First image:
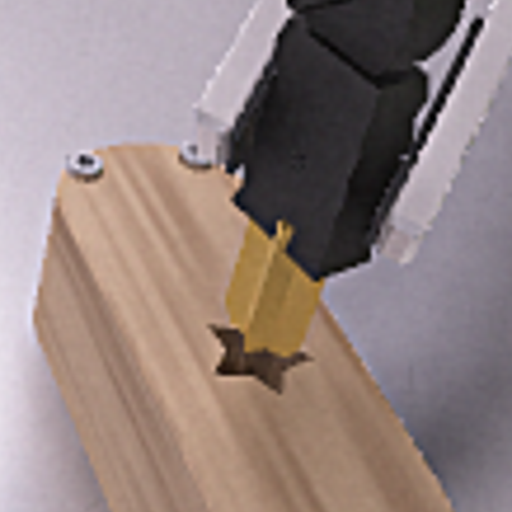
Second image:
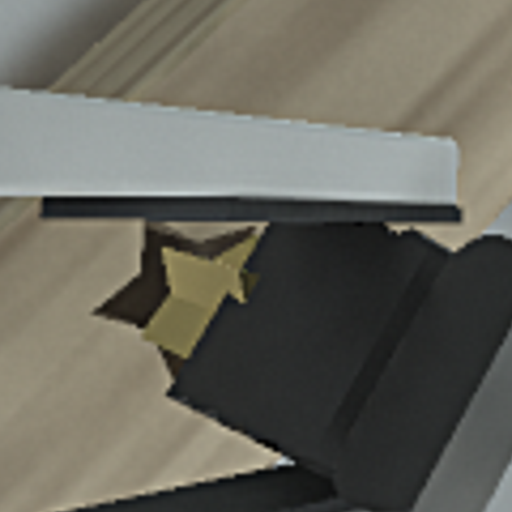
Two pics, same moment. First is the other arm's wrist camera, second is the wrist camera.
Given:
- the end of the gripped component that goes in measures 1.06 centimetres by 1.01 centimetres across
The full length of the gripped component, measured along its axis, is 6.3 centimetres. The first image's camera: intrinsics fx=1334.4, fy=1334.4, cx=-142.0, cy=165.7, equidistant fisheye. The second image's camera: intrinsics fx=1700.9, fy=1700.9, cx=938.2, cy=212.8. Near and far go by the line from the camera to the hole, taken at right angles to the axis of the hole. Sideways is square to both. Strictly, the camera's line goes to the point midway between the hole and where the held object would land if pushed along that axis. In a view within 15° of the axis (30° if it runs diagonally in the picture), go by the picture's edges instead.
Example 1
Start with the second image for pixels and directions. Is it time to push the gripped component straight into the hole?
No. Roll the gripped component 14 deg clockwise, as seen from its tail end. Then guide it straight in.
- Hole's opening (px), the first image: [257, 353]
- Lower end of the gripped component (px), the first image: [263, 335]
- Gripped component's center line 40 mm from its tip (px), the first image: [362, 33]
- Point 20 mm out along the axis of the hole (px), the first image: [303, 219]
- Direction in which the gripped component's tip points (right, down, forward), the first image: [-0.06, 0.80, 0.60]
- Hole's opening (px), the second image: [189, 292]
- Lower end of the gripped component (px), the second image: [202, 297]
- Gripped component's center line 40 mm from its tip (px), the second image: [438, 381]
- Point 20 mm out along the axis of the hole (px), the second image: [290, 327]
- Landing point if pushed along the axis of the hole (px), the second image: [189, 293]
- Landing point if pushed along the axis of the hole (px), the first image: [257, 353]
